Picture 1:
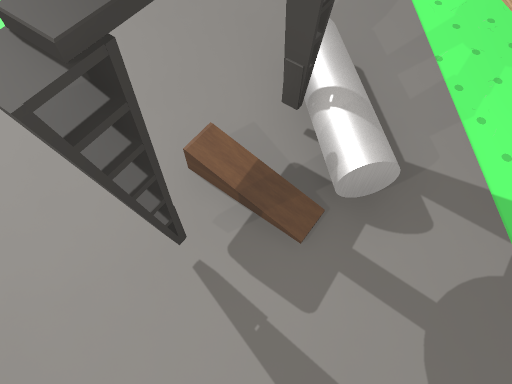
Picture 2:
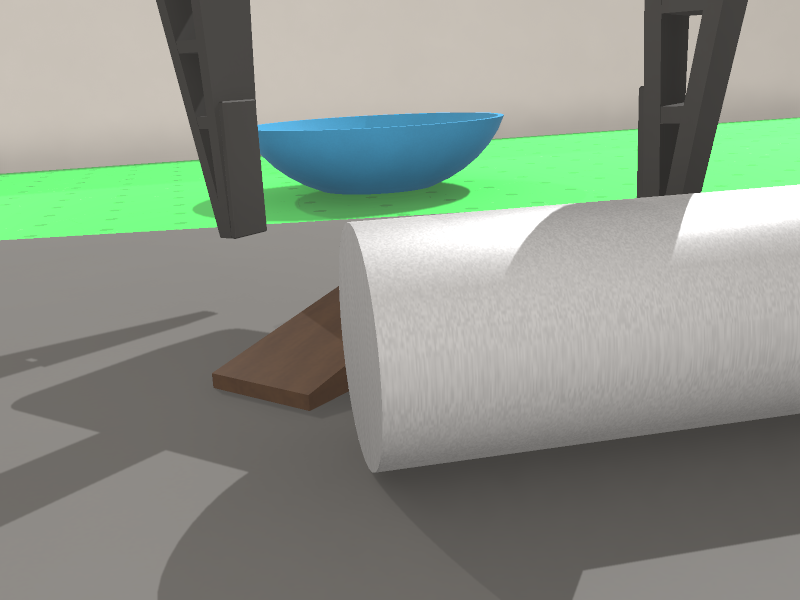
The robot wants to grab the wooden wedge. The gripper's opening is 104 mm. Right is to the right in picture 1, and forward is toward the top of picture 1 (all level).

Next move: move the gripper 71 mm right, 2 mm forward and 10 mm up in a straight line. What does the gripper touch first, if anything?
The steel rod
